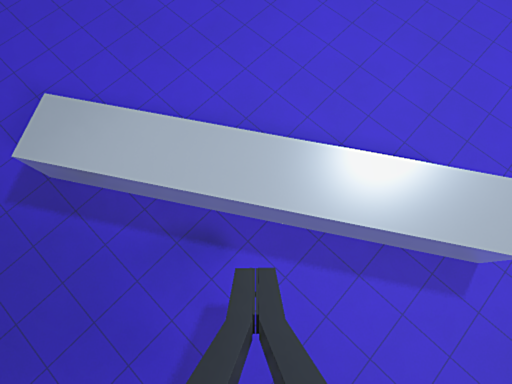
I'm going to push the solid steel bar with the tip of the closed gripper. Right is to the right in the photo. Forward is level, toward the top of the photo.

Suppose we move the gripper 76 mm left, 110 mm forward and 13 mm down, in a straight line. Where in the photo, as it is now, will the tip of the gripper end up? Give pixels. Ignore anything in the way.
[131, 91]

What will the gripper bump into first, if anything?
The solid steel bar
